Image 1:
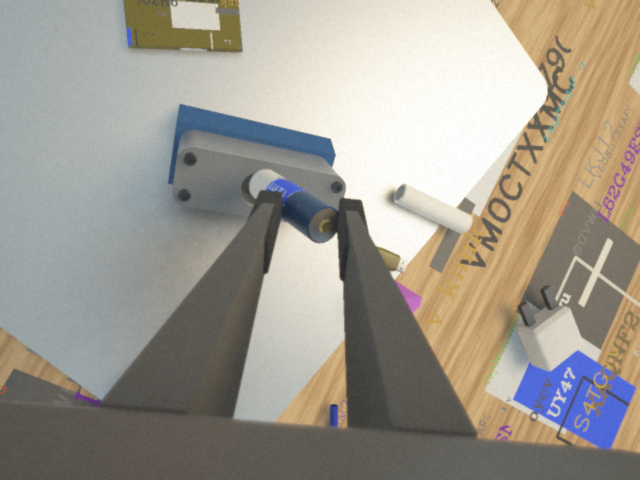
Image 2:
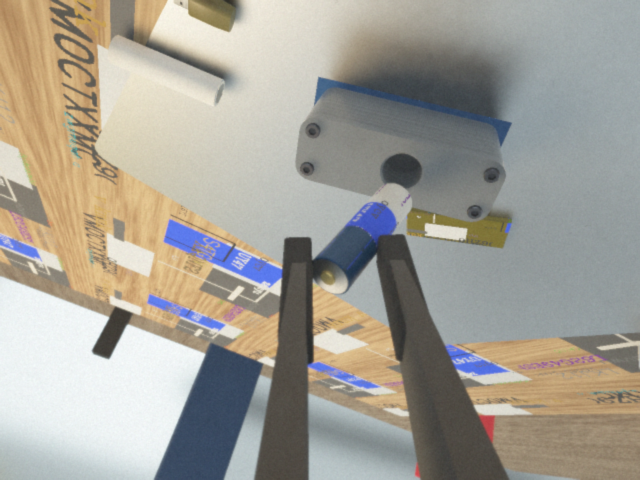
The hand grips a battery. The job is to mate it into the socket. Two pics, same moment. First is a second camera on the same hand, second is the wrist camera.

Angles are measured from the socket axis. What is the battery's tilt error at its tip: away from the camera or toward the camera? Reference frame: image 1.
The tip is off by 6.0° toward the camera.

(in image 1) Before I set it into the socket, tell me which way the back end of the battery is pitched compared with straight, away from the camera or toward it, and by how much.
Away from the camera by 6.0°

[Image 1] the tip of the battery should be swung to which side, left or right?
right

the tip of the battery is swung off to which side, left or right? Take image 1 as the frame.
left

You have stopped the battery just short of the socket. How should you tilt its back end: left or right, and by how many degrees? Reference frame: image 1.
Left, 16.7°

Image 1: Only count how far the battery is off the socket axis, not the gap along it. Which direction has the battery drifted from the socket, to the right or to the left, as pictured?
It has drifted to the right.

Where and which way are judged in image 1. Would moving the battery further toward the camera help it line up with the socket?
No

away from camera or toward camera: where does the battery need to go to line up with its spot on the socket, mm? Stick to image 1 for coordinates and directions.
away from camera, 5.2 mm
